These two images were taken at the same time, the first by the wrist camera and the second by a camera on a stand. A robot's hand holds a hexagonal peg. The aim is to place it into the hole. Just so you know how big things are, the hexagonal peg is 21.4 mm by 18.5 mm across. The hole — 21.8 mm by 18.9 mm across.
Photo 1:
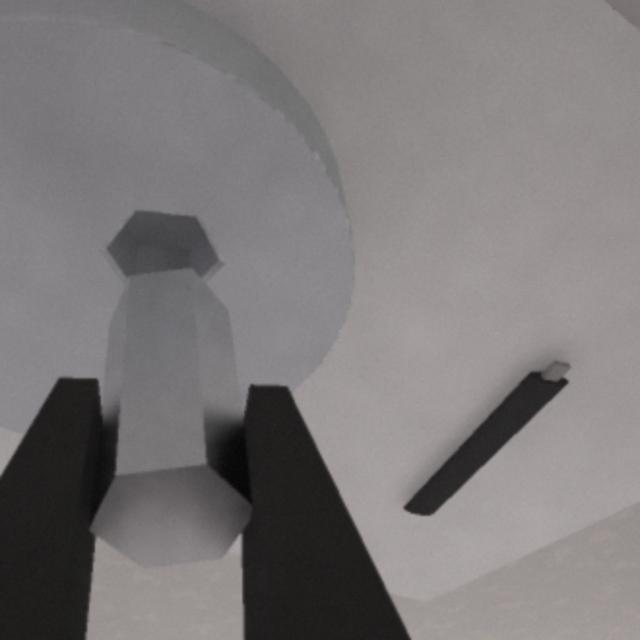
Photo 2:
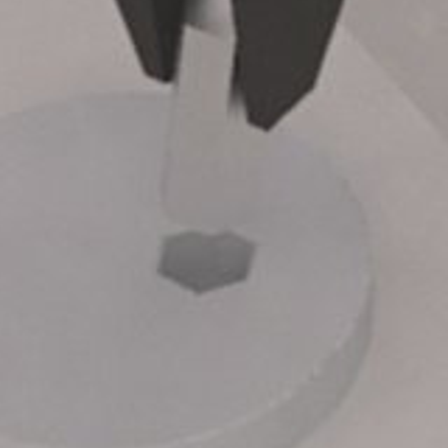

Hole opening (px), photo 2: (206,254)
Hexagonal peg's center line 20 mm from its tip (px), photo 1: (170,388)
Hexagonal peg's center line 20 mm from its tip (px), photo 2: (217,123)
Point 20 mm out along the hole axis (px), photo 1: (157,333)
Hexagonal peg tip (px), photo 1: (168,317)
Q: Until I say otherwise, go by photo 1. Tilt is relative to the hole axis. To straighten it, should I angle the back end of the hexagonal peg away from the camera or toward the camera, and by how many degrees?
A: Away from the camera, 11.6 degrees
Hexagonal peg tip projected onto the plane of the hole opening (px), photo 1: (172,259)
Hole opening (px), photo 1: (163,257)
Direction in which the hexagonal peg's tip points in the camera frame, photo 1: [-0.07, -0.65, 0.75]
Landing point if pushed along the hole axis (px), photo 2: (212,259)
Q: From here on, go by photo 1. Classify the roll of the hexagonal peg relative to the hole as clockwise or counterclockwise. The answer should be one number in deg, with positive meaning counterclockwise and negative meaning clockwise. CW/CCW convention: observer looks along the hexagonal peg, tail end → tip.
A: 12.8
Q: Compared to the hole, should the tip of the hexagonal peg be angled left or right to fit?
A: Right.
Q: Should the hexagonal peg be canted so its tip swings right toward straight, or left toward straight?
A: Right
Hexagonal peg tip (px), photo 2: (207,204)
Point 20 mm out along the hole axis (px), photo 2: (200,184)
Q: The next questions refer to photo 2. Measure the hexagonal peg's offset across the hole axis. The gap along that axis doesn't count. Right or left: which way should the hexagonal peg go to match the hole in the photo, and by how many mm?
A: Left, 1 mm
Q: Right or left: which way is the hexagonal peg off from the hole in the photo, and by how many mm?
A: Right, 1 mm
